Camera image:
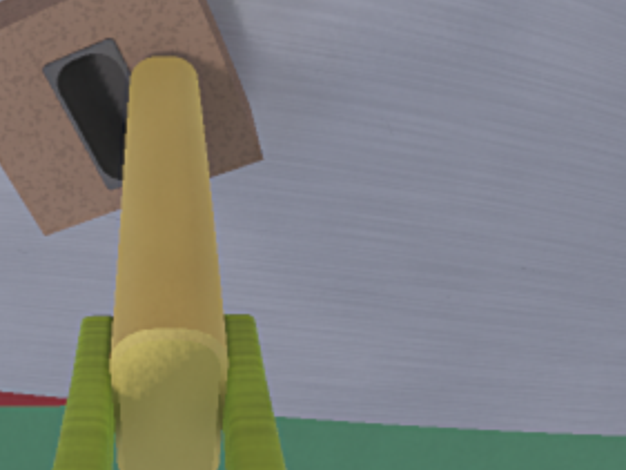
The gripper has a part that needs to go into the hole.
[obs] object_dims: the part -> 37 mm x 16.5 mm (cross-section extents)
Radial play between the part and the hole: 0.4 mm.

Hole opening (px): (110, 119)
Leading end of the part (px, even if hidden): (164, 122)
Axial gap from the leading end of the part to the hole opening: 2.6 mm
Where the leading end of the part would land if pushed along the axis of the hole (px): (164, 117)
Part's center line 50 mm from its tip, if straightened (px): (167, 237)
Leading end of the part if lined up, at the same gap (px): (109, 124)
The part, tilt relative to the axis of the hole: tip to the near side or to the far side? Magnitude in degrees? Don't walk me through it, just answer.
0 deg
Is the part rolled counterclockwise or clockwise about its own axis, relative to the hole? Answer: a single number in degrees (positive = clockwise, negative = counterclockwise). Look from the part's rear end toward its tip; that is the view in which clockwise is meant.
22
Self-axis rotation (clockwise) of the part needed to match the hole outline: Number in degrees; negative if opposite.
-22
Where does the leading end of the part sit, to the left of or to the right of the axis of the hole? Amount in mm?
Right, 13.8 mm
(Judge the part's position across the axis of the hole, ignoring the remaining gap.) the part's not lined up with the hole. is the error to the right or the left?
to the right
